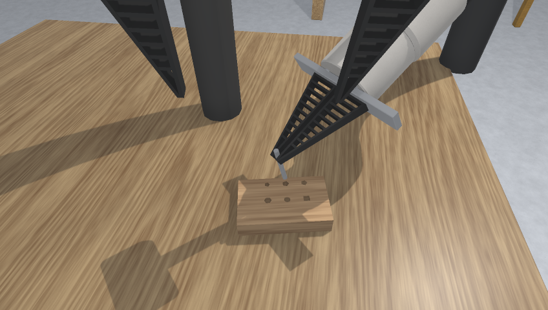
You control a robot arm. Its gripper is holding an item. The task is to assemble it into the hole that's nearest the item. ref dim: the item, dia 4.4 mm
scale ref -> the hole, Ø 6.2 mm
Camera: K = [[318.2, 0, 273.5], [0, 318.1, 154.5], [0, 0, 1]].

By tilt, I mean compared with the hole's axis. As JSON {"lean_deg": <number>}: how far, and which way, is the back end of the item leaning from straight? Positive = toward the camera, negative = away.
{"lean_deg": 8}
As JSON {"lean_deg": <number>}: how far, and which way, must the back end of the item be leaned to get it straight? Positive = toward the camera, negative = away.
{"lean_deg": -8}
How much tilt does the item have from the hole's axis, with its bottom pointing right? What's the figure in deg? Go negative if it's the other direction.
11
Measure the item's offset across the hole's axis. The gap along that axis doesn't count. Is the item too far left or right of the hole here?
left
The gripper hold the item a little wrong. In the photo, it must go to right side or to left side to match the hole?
Right side
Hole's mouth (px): (287, 199)
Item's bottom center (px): (285, 177)
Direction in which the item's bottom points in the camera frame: [0.21, 0.61, 0.77]
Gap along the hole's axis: 33.3 mm
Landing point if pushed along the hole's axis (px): (284, 199)
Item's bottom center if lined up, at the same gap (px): (287, 177)
